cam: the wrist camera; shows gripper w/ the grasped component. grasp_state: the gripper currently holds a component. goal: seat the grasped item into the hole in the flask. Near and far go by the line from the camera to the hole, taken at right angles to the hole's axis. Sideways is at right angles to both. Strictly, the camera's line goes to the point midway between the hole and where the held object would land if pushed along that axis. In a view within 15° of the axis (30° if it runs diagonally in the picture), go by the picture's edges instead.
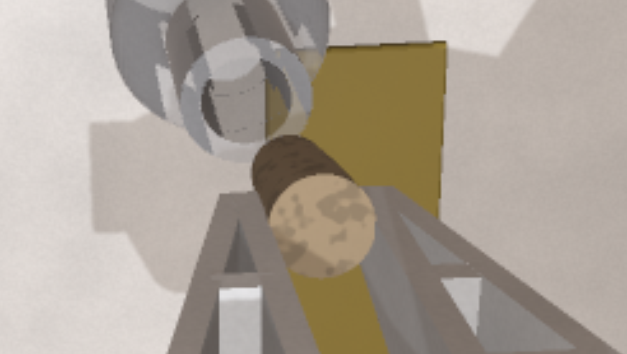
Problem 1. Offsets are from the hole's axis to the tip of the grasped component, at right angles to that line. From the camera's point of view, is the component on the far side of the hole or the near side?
The far side
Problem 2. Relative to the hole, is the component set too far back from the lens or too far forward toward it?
Too far back from the lens, 8 mm.
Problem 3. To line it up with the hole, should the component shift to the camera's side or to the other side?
the camera's side
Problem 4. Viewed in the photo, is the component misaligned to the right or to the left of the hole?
Right
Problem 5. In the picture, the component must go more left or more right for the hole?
More left
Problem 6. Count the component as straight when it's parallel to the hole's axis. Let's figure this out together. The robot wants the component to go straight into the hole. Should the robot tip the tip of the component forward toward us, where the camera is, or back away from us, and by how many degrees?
Forward toward us, 8 degrees.
